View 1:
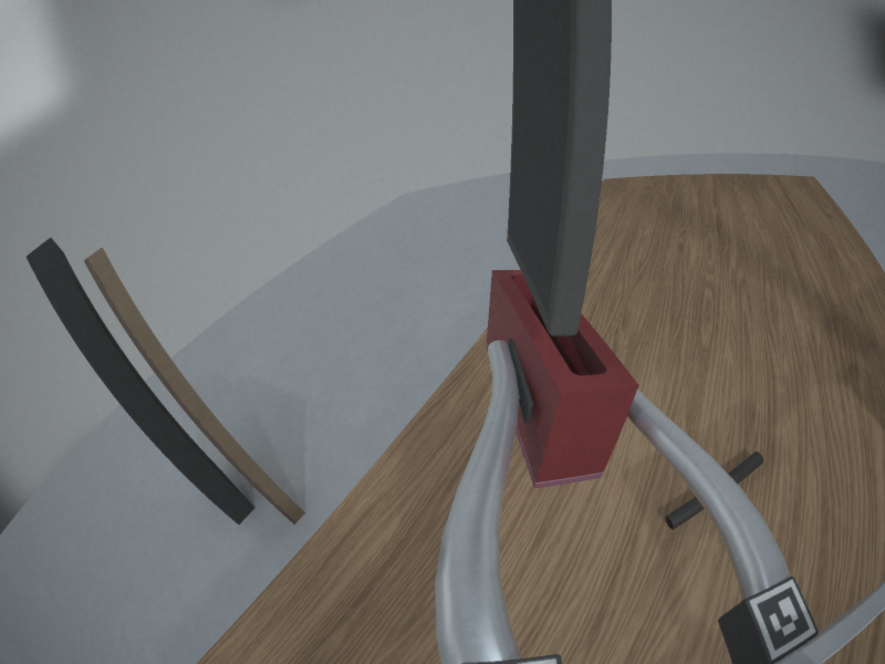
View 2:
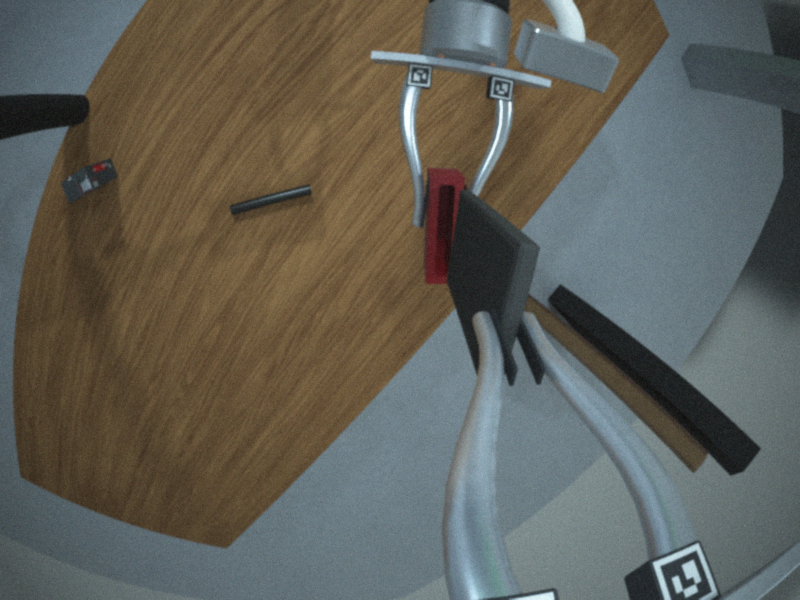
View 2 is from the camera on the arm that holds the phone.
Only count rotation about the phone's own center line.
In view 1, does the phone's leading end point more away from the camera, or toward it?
away
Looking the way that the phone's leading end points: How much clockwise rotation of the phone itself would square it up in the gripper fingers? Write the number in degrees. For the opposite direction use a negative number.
-5
